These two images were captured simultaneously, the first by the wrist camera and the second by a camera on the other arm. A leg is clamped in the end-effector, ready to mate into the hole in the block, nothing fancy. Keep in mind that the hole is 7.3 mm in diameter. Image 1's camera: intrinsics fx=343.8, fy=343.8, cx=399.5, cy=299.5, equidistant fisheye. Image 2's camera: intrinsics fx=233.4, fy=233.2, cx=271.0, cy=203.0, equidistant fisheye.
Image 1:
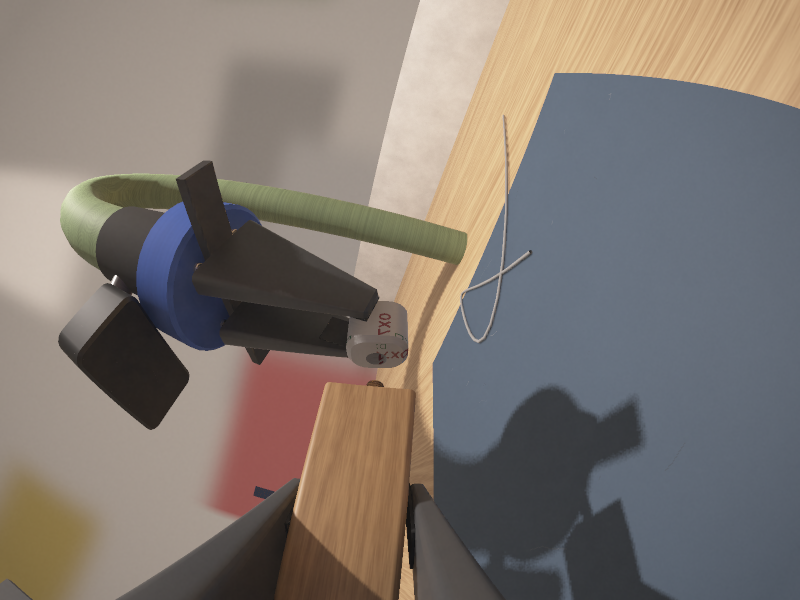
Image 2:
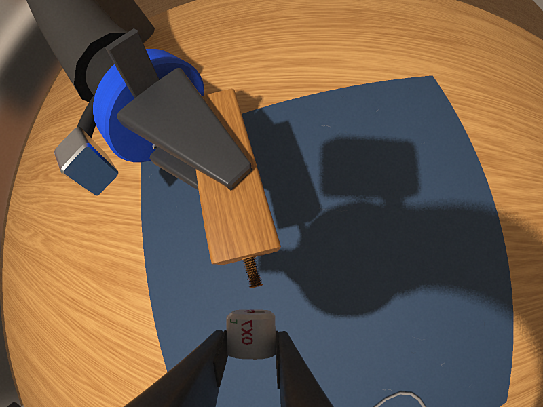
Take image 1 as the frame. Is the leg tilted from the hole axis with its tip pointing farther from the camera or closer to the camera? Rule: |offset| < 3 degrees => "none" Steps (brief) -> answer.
If it were straight, the leg would be seen about 61° from end-on
It's seen about 47° from end-on
Its tail end leans 61 - 47 = 14° closer to the camera, so its tip points farther from the camera
So: Farther
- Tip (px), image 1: x=375, y=385
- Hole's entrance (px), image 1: x=376, y=359
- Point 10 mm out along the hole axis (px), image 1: x=375, y=384
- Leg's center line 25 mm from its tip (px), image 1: x=365, y=448
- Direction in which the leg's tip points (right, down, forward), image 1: [0.06, -0.53, 0.84]
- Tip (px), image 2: x=256, y=286
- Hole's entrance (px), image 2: x=255, y=312
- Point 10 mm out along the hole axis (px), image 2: x=255, y=287
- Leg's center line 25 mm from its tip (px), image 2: x=241, y=227
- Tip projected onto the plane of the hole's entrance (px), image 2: x=256, y=312
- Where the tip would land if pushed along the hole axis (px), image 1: x=376, y=359
